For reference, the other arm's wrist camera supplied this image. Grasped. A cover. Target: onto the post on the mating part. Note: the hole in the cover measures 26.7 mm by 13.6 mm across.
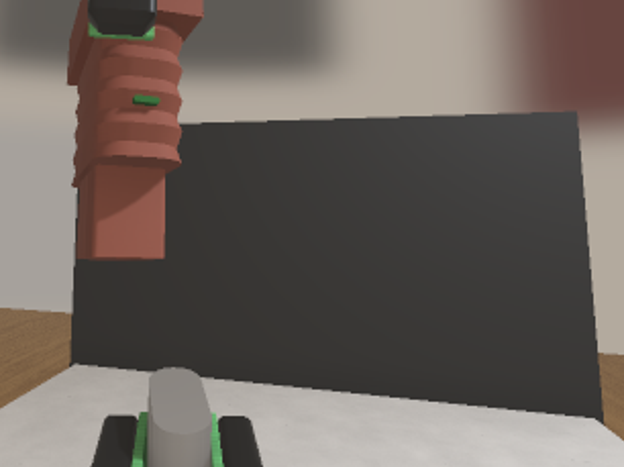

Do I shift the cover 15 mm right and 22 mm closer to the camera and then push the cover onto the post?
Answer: Not yet. Tilt the cover's tail end 18° closer to the camera, pivoting on its leading end. Roll it 11° clockwise, as seen from its tail end. Then make that move, and guide it straight on.
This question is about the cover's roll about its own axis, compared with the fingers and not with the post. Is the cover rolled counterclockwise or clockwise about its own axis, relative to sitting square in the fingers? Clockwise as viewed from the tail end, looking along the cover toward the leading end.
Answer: counterclockwise
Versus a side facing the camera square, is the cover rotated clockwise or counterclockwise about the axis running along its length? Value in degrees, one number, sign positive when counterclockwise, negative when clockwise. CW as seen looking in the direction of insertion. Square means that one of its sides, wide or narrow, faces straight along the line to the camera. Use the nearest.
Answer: 11
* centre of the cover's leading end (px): (116, 259)
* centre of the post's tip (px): (178, 397)
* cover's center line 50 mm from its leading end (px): (123, 71)
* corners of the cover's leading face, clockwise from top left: (75, 259), (91, 258), (165, 259), (135, 260)
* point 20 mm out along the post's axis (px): (180, 306)
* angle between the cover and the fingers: 0°
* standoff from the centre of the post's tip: 24 mm
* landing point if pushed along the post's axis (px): (115, 349)
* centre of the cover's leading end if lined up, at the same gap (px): (180, 290)
